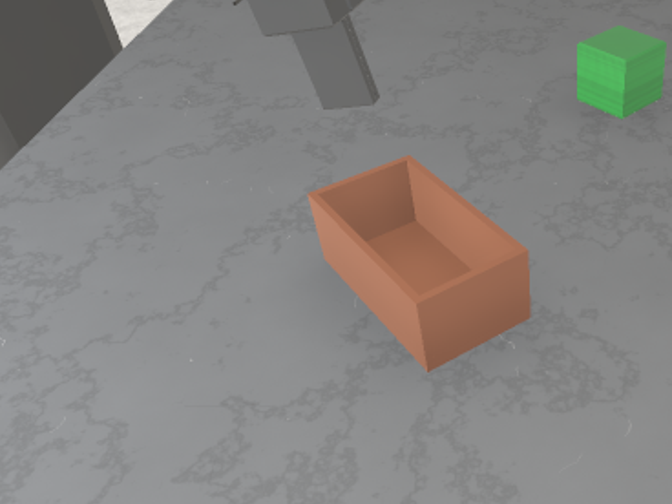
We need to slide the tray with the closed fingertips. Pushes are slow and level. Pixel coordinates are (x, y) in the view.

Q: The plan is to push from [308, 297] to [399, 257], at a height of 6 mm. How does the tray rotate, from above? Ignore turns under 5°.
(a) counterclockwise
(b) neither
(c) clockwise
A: c
